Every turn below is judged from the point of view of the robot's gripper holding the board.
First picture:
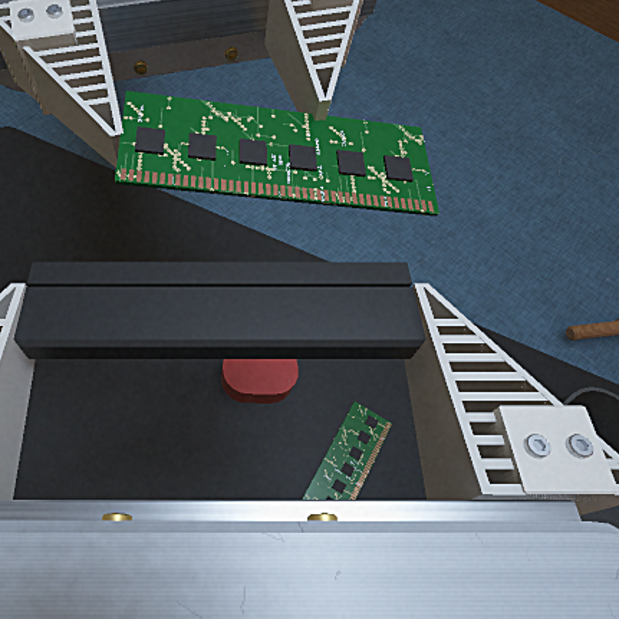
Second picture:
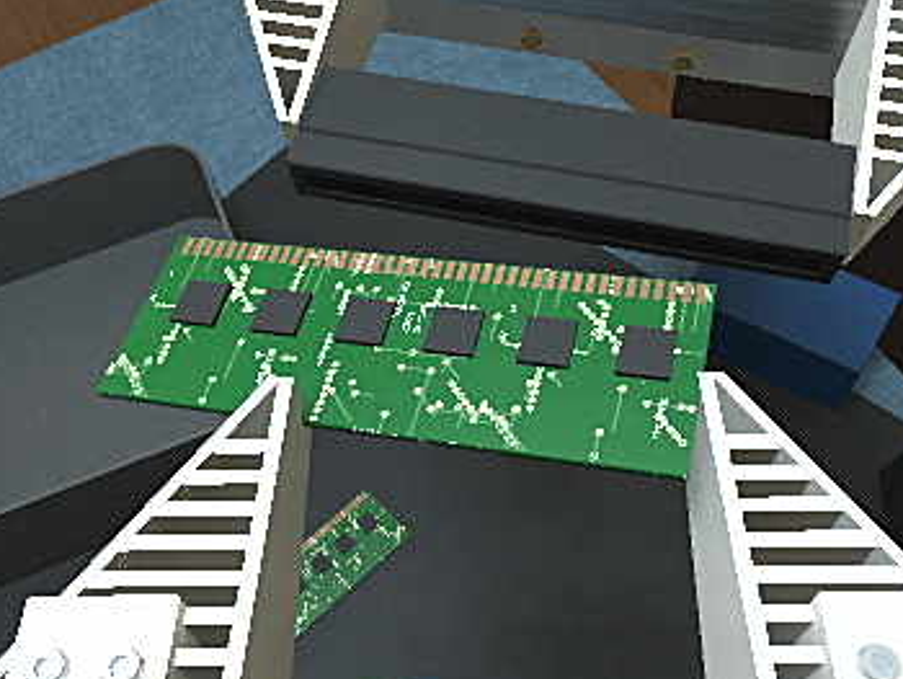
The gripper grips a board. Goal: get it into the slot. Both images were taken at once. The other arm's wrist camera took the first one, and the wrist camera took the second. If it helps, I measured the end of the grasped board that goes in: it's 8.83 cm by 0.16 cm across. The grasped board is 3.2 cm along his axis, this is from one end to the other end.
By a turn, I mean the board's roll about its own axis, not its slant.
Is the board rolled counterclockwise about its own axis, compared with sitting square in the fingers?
yes
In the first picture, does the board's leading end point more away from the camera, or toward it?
toward
